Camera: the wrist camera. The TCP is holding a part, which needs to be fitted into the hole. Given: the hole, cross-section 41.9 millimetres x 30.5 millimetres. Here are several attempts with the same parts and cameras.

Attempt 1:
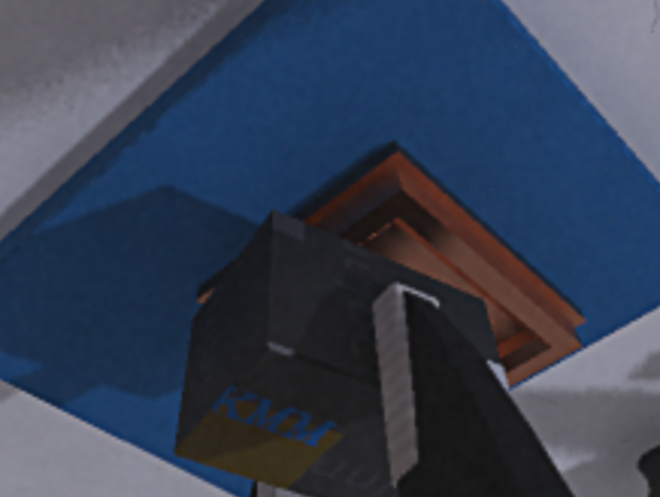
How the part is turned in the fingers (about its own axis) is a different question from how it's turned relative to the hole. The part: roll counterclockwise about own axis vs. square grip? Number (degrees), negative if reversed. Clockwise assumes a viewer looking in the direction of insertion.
0.0
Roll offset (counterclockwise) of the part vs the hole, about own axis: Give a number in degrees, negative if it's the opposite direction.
16.9
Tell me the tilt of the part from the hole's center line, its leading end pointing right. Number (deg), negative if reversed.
3.2
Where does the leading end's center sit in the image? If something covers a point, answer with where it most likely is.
(336, 306)
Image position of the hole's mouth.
(403, 336)
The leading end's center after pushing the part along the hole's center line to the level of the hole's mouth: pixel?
(332, 275)
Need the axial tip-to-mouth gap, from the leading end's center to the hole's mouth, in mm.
6.7

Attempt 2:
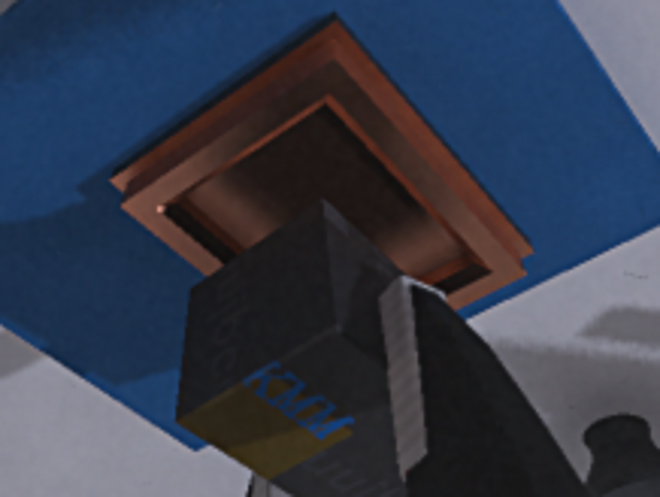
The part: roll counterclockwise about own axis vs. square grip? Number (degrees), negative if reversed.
-19.6
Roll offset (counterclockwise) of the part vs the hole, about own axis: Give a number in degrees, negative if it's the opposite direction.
1.8
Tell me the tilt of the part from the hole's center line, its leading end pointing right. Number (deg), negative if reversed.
-2.2
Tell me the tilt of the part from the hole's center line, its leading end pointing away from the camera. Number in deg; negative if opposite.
1.8
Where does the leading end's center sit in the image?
(333, 308)
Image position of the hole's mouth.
(330, 241)
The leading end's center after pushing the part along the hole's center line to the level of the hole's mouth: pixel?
(331, 270)
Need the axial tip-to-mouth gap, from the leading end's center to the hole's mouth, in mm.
8.3

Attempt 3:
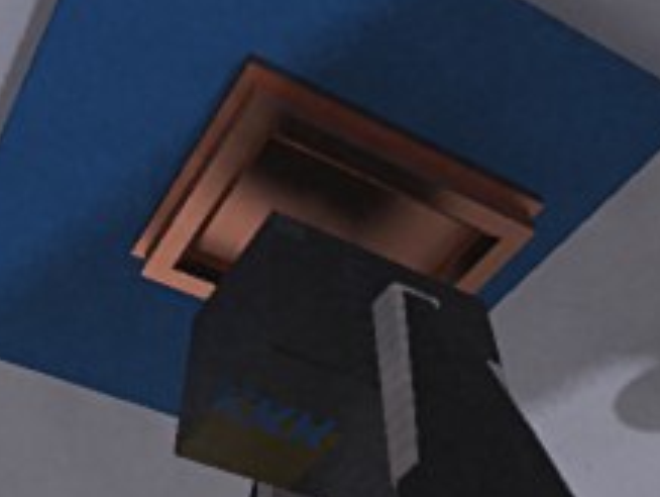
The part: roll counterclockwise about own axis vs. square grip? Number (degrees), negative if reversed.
0.0
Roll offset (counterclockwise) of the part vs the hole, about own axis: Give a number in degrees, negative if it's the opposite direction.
0.0
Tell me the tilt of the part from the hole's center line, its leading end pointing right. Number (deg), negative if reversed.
0.0
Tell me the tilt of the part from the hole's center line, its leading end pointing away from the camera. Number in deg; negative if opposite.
0.0
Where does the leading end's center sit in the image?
(336, 306)
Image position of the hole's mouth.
(333, 253)
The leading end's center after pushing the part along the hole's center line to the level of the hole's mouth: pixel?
(333, 253)
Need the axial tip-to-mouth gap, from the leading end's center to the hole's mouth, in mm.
11.8
